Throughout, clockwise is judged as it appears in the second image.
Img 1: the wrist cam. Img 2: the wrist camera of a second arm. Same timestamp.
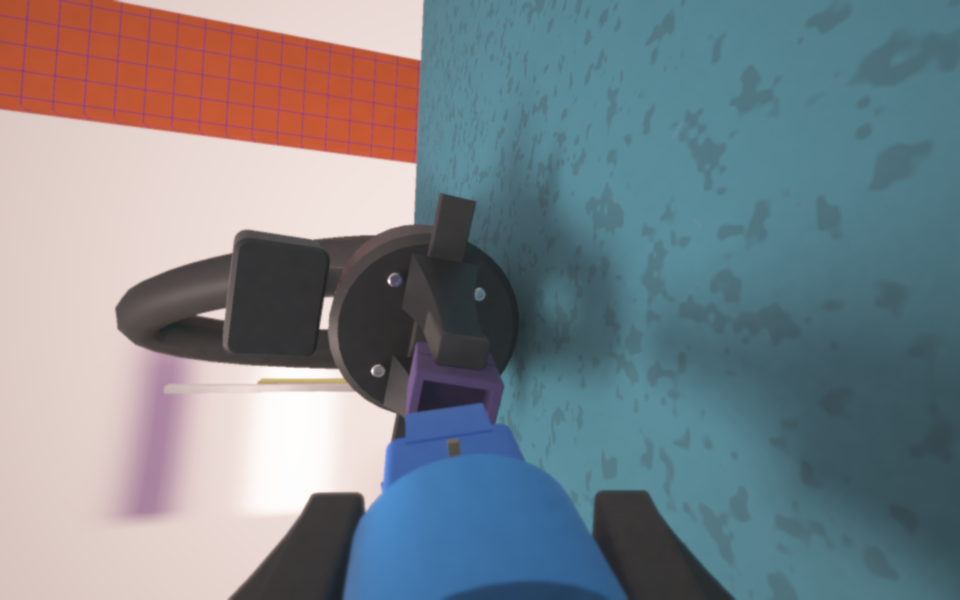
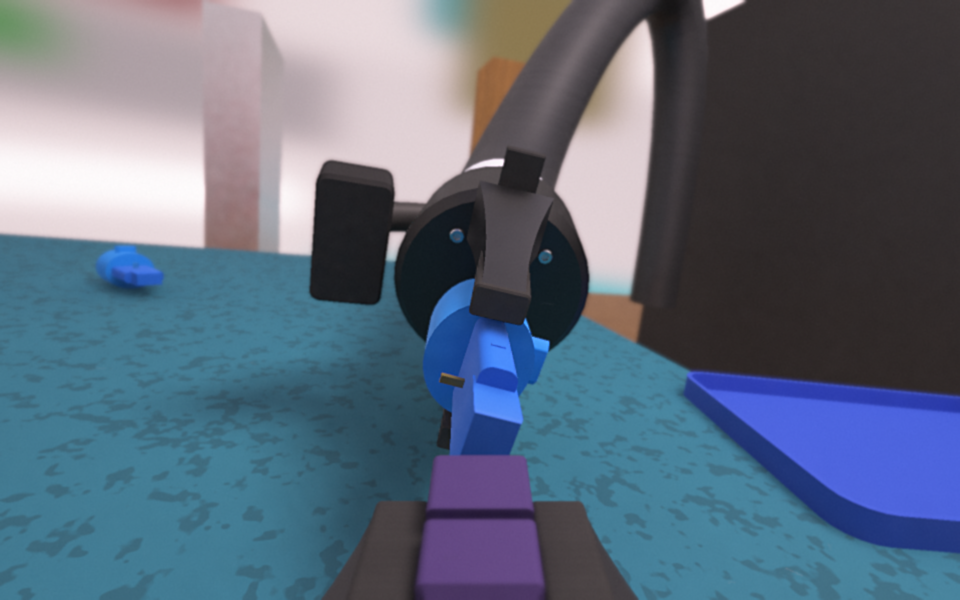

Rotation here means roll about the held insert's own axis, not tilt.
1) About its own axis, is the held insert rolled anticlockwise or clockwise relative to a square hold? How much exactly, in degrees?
5 degrees clockwise
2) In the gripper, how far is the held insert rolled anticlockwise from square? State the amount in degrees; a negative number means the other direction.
-5
